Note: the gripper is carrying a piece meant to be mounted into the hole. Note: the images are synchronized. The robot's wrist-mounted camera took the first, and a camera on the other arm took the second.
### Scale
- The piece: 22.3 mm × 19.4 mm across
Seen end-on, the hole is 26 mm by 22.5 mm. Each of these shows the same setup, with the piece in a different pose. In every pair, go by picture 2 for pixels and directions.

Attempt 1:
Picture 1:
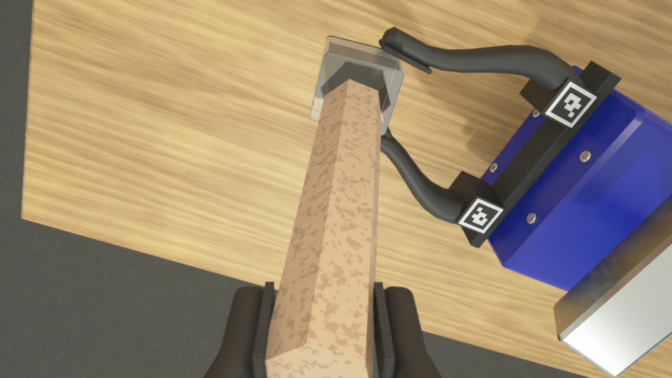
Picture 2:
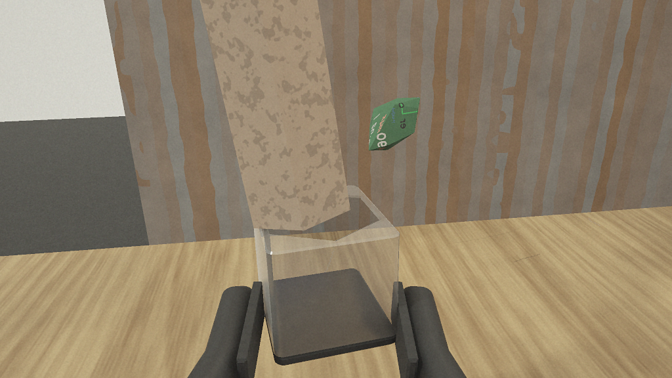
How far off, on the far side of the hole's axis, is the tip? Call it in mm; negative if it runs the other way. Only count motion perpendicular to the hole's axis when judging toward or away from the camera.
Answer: -0.7
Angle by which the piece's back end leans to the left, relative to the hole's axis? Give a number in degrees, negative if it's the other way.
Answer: 8
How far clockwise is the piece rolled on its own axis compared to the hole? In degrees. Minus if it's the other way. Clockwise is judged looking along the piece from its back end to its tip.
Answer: 8

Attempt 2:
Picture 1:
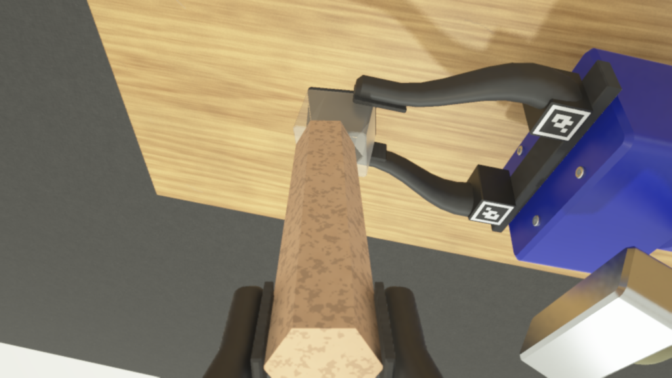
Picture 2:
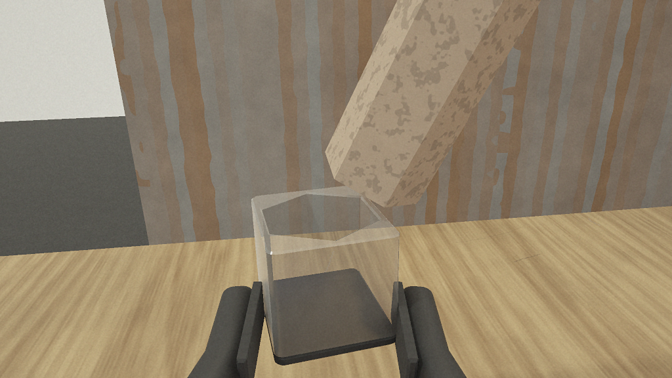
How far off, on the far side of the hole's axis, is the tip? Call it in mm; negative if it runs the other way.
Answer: 3.1
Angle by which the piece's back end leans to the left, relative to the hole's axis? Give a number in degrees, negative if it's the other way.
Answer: -25
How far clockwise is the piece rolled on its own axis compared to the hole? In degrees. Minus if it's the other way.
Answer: 2
